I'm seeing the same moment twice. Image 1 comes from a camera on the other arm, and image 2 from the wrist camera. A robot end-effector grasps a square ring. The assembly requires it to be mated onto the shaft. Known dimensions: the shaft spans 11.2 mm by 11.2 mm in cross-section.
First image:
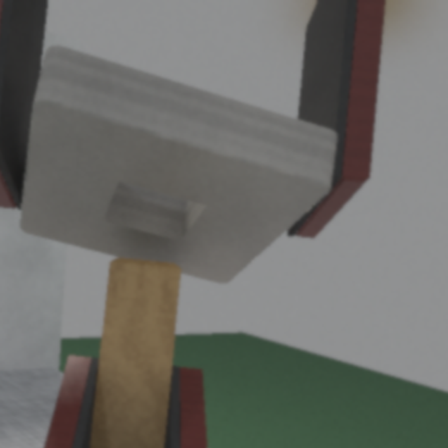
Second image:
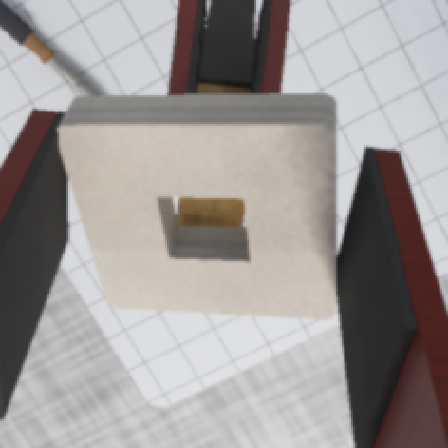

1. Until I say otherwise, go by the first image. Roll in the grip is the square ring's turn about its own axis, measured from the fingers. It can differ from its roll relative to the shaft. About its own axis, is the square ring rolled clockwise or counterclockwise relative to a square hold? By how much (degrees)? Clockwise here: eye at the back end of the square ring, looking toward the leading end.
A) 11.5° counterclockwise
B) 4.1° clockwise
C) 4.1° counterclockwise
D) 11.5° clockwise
A

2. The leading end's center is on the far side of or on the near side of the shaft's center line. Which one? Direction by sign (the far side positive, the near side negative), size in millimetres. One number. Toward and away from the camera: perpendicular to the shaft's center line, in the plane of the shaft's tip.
-12

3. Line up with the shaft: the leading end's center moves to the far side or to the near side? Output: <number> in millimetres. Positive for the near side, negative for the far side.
-12

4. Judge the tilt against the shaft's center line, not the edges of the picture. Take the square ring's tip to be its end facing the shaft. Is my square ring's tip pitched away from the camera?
No.

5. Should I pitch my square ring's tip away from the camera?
Yes.

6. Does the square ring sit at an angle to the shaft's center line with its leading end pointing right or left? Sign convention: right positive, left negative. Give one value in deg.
-4.5

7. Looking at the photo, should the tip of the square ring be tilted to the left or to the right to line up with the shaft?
To the right.

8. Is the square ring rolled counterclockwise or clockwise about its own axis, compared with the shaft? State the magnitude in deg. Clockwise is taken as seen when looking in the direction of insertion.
11.2° counterclockwise
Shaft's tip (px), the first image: (145, 267)
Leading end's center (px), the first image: (151, 213)
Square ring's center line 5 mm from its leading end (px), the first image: (157, 182)
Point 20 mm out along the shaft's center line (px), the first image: (157, 148)
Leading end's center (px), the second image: (212, 196)
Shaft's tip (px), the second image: (207, 237)
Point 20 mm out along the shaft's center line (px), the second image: (198, 323)
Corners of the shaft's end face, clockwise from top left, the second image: (183, 213), (237, 219), (231, 261), (179, 255)
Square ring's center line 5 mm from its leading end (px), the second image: (207, 219)
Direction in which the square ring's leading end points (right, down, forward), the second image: [0.18, -0.64, 0.74]
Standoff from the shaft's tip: 5 mm
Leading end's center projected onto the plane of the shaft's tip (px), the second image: (214, 179)
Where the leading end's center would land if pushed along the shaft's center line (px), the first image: (148, 245)

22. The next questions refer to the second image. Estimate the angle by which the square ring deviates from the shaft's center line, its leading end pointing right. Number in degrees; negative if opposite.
+4.6
